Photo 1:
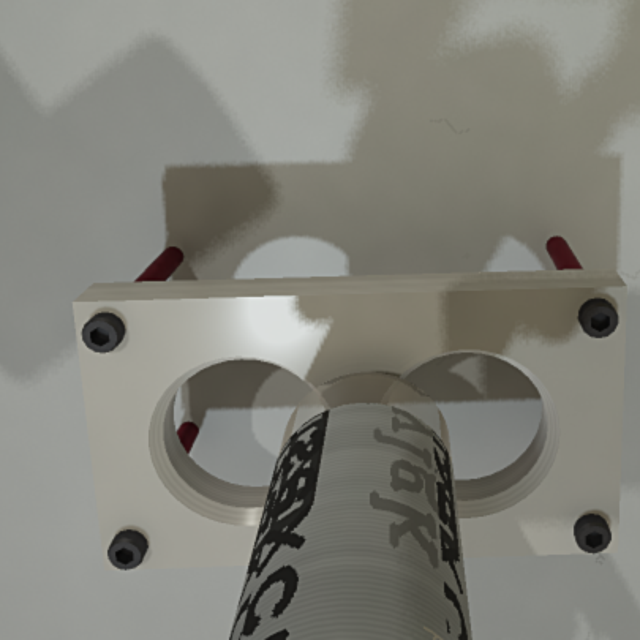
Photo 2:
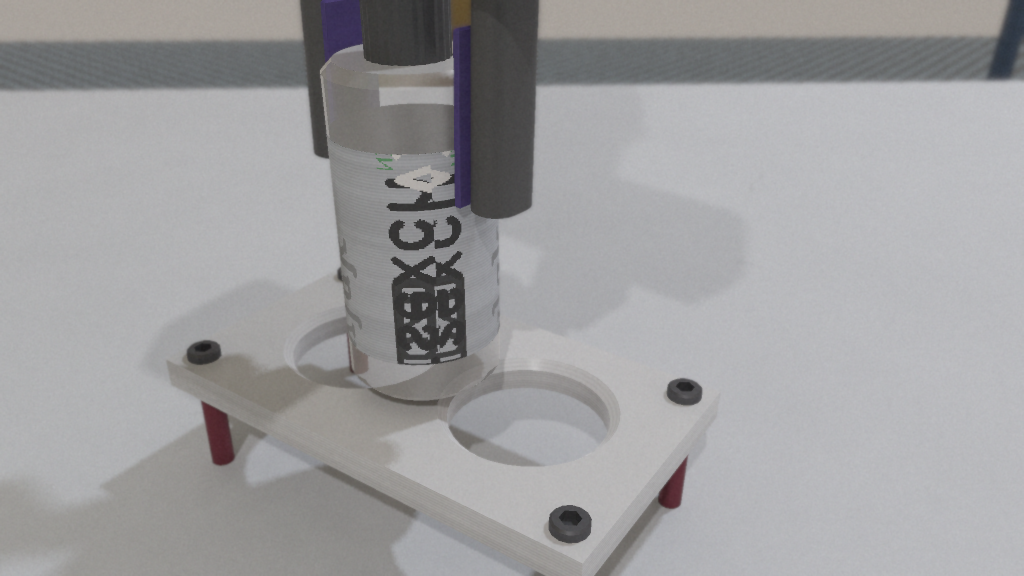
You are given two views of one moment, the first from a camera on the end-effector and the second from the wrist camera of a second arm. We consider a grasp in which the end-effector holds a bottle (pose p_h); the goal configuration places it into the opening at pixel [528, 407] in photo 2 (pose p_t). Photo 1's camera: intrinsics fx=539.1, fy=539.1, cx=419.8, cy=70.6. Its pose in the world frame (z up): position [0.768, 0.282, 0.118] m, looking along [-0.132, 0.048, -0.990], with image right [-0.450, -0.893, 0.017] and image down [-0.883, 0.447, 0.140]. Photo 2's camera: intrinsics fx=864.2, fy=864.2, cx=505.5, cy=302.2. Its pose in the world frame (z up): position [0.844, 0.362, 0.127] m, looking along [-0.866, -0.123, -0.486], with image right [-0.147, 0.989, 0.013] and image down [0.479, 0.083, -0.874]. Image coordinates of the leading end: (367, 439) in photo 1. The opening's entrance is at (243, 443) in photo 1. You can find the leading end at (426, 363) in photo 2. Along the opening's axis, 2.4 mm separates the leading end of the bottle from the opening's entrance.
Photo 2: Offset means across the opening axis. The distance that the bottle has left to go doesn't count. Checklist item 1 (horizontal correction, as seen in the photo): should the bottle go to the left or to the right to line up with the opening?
Right
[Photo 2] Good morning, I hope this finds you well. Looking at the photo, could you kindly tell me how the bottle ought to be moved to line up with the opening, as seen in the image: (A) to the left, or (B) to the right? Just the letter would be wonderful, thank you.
B
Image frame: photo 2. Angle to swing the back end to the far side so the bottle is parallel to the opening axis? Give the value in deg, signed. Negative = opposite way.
0
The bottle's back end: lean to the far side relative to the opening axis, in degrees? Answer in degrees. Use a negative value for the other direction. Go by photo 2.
0
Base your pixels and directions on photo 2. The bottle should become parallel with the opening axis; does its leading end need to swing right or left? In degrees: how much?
Left, 1°
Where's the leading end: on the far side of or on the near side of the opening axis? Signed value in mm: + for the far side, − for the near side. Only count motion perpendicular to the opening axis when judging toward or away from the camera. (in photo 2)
12.0
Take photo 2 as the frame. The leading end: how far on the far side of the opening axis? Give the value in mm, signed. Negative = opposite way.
12.0
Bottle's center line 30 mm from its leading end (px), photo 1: (353, 630)
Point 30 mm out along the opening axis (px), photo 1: (174, 629)
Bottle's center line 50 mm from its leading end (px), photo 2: (412, 124)
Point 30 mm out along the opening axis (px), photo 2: (532, 268)
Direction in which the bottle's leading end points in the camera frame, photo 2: [0.01, 0.88, 0.48]
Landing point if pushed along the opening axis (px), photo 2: (427, 373)
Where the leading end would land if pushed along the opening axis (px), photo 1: (368, 429)
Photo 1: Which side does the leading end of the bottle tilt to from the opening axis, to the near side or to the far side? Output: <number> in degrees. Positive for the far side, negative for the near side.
1
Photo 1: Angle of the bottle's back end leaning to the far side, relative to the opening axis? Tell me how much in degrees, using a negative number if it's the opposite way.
-1
